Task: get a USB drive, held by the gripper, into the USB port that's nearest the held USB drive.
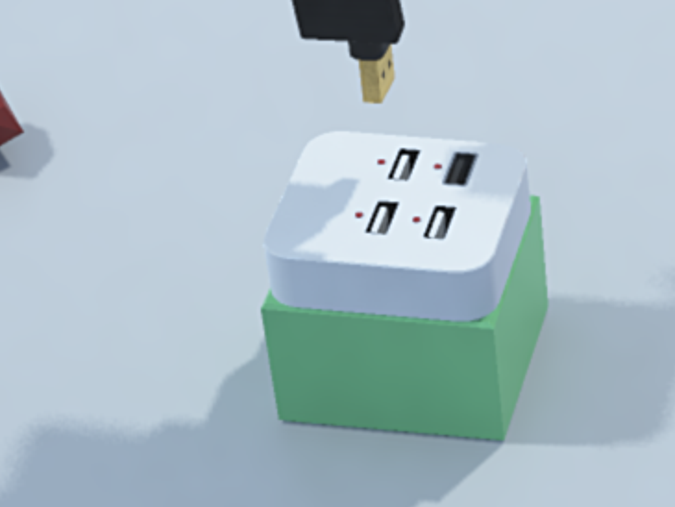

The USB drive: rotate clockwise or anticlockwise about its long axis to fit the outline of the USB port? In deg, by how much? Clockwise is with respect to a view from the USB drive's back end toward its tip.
Anticlockwise, 1°
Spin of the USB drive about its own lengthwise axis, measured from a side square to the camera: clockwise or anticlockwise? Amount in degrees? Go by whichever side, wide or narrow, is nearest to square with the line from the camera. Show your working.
Across its tip, its midline runs from (369, 90) to (388, 91)
Square to the camera, that would run from (369, 91) to (389, 89)
So it's rolled about 18° clockwise
So: Clockwise, 18°
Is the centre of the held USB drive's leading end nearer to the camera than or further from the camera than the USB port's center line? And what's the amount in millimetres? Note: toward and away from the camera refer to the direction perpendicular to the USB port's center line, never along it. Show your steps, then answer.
Tip at (379, 90), USB port at (404, 164)
Gap along the axis ≈ 20.4 mm
Pushed straight in, it lands at (388, 164)
Its miss has a component of 1.8 px further from the camera
Scale that way ≈ 2.48 px/mm
Offset = 1.8 / 2.48 = 0.7 mm
So: Further, 0.7 mm
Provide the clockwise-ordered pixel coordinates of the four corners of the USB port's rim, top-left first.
(399, 148), (421, 149), (408, 181), (386, 179)
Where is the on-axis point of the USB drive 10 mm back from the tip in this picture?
(374, 52)
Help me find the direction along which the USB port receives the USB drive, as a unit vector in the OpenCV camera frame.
[0.00, 0.73, 0.68]
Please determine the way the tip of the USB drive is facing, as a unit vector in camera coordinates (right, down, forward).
[0.01, 0.78, 0.63]
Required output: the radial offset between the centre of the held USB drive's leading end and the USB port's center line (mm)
3.7 mm
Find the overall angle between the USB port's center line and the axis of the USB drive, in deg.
4°
